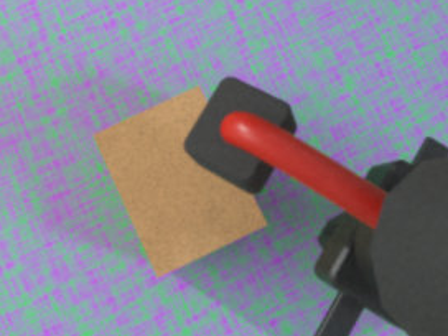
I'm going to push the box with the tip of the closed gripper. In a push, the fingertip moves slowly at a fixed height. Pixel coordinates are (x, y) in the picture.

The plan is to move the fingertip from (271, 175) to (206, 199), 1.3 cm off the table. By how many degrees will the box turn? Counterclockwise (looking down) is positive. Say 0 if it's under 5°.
-29

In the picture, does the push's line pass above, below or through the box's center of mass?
Below it
